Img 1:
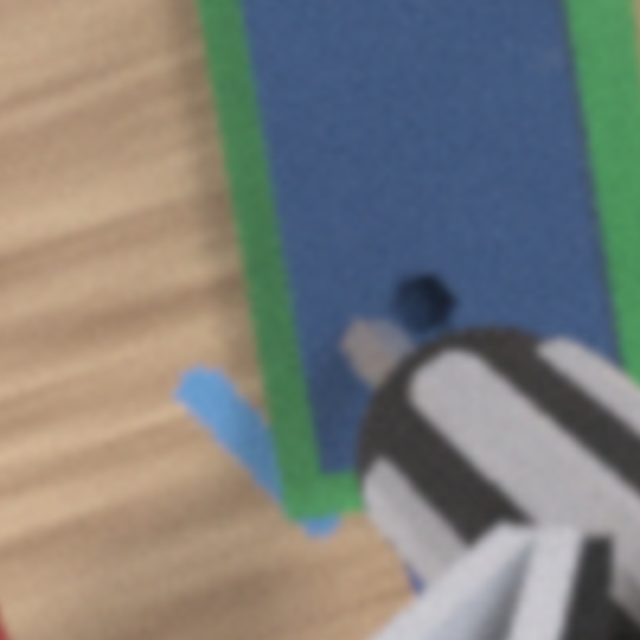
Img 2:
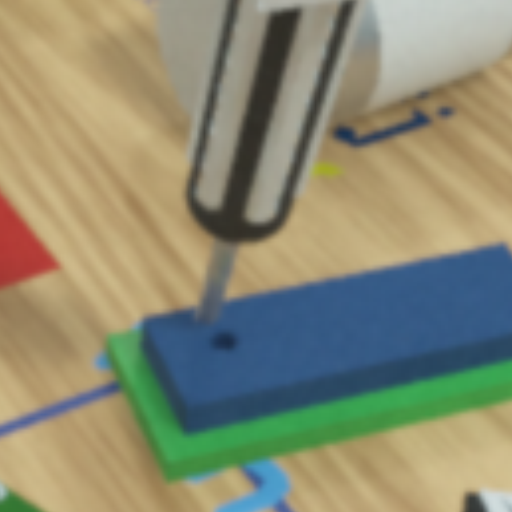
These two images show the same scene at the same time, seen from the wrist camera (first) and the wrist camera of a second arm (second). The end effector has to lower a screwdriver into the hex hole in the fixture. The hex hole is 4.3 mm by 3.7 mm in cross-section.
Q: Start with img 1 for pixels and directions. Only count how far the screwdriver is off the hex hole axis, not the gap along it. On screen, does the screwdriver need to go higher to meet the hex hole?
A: Yes

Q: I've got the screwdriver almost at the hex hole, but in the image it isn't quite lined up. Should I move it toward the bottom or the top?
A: top

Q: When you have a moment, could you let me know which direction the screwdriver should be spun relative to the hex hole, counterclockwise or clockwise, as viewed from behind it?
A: Counterclockwise

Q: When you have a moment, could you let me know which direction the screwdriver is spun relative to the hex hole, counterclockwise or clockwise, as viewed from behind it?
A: Clockwise

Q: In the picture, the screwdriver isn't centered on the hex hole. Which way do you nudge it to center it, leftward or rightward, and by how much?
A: Rightward, 3.2 mm

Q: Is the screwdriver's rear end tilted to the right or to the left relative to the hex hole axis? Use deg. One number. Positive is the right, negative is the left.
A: 19

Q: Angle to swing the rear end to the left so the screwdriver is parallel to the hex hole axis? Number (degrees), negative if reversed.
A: 19

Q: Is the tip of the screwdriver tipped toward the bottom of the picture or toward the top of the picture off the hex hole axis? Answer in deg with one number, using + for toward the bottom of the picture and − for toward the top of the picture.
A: -1

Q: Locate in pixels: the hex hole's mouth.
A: (422, 304)

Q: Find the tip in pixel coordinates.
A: (368, 342)

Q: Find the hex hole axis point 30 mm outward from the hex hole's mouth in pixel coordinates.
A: (351, 393)

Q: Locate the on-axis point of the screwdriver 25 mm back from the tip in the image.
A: (451, 421)

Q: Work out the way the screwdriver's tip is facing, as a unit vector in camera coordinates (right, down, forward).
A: [-0.37, -0.14, 0.92]

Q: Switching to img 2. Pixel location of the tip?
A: (207, 315)

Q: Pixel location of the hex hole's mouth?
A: (223, 339)

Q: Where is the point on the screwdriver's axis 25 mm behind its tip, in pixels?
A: (230, 230)

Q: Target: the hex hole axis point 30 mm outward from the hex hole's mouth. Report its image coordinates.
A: (240, 183)

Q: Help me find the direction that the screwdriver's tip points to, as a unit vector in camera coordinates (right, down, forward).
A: [-0.12, 0.48, 0.87]

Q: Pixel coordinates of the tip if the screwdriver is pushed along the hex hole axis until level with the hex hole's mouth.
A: (206, 326)

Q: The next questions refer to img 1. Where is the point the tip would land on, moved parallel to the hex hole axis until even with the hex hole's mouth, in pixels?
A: (374, 335)

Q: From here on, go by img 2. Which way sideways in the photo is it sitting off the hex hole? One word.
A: left

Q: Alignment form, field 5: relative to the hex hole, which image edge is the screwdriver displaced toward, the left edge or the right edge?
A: Left edge
